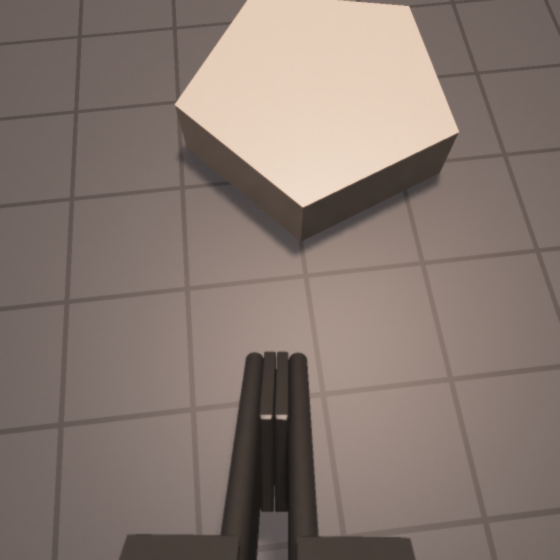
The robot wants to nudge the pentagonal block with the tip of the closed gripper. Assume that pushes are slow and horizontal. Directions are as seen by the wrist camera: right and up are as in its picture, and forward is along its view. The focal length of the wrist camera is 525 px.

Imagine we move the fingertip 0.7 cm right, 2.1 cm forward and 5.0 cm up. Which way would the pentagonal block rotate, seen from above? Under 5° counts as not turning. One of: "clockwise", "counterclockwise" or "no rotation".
no rotation

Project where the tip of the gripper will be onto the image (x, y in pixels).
[304, 183]

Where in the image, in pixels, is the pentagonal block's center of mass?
[317, 105]

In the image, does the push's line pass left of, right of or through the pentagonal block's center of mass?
Through it

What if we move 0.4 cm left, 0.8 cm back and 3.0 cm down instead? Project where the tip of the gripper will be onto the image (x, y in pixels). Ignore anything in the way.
[258, 550]

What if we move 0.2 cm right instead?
[285, 394]

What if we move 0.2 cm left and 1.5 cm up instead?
[267, 328]

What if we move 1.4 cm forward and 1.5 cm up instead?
[276, 320]
